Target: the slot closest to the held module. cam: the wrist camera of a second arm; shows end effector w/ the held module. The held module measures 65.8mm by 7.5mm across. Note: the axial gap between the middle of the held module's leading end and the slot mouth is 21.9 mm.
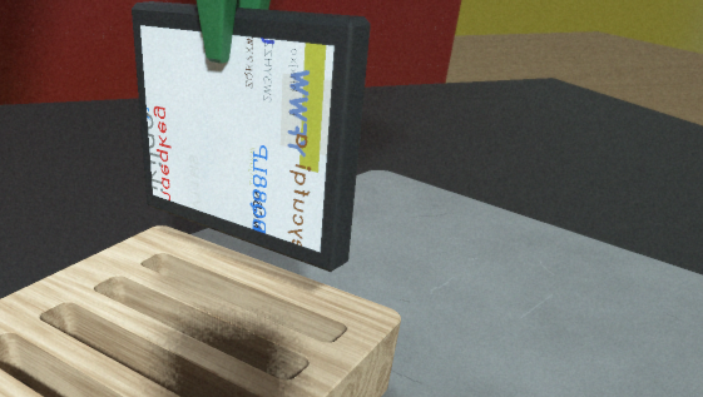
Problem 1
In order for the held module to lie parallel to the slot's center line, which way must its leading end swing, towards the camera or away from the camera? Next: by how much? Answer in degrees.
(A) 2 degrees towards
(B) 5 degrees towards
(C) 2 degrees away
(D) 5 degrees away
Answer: C
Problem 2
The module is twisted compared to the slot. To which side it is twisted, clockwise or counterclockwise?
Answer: Clockwise
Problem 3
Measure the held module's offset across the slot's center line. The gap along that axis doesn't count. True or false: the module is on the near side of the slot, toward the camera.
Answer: True
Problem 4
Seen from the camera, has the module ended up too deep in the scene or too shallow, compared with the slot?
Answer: Too shallow
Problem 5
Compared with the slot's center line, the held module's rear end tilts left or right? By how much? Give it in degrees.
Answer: 2 degrees left
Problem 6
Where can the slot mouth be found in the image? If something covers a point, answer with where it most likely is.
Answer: (235,292)
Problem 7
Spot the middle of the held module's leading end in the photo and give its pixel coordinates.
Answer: (237,233)
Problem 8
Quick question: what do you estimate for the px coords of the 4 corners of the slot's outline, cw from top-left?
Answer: (136,263), (161,250), (351,325), (329,344)
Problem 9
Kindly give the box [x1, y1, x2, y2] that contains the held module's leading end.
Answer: [151, 202, 342, 272]
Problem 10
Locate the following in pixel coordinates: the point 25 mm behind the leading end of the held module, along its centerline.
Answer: (237,141)
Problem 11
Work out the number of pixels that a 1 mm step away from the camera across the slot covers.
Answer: 1.7
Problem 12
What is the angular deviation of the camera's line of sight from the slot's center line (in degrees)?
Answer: 59
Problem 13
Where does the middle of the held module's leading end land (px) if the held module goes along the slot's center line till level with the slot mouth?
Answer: (235,302)
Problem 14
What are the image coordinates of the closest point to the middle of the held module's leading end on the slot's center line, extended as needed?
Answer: (238,224)
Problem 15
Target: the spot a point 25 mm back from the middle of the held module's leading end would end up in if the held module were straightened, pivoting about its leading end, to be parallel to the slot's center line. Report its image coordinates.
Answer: (240,141)
